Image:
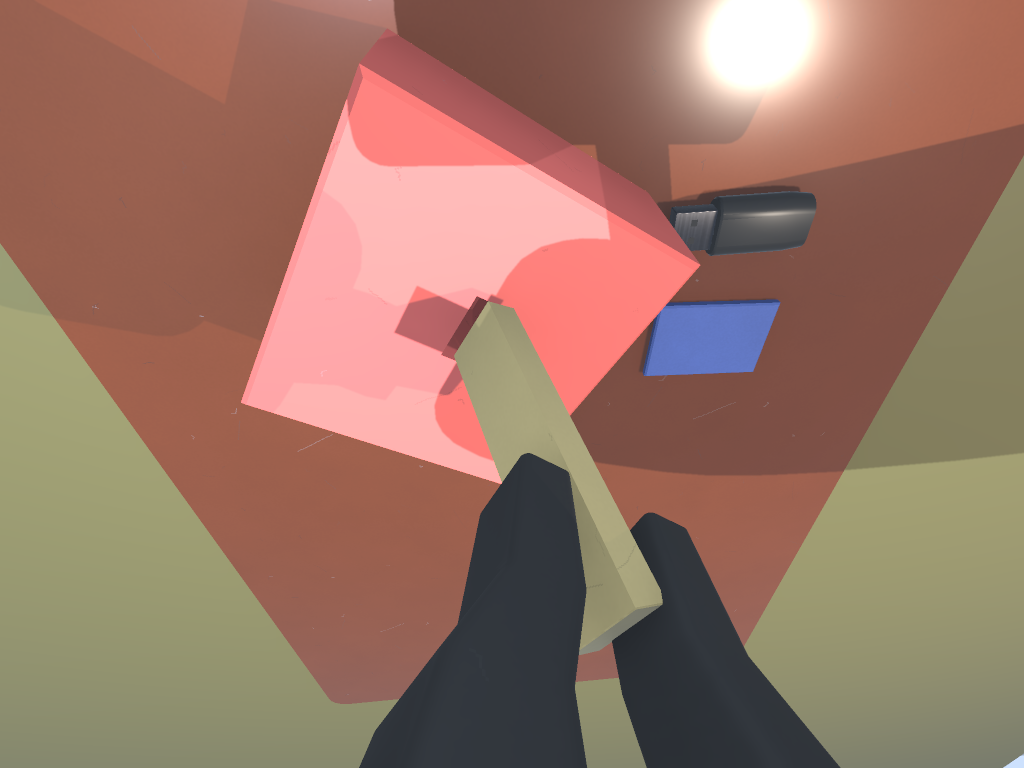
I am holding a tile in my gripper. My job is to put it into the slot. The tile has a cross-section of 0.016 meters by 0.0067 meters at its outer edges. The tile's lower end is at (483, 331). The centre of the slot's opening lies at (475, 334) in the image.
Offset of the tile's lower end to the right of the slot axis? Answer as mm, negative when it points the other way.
2

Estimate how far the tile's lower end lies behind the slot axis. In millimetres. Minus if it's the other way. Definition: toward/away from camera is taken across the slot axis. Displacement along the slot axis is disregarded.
-3

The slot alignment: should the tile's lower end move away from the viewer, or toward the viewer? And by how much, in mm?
Away, 3 mm

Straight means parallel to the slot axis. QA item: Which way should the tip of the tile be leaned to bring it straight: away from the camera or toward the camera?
The tip should be leaned 8.8° away from the camera.

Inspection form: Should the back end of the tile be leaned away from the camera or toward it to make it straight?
The back end should be leaned 8.8° toward the camera.
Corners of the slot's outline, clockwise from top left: (476, 296), (511, 311), (473, 368), (440, 355)
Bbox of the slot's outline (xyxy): [440, 296, 511, 368]
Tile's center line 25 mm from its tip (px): (521, 418)
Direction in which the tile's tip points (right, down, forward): [-0.33, -0.72, 0.61]
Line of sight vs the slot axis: 35.0°
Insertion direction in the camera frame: [-0.08, -0.65, 0.76]
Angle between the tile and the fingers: 29.5°
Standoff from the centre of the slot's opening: 4 mm
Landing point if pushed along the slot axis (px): (482, 321)
